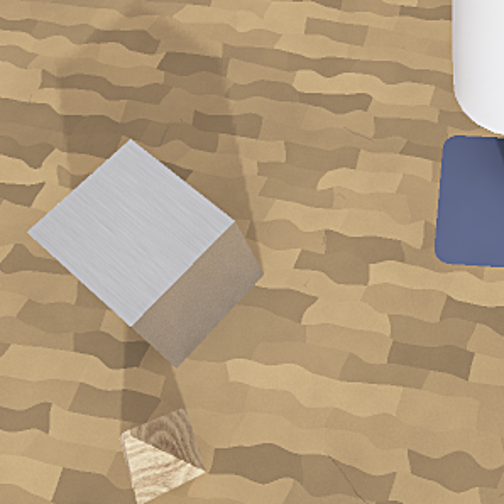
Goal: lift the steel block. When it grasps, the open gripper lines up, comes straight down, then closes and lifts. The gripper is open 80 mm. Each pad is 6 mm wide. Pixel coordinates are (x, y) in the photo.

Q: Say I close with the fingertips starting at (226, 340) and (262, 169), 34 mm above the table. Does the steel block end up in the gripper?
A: No
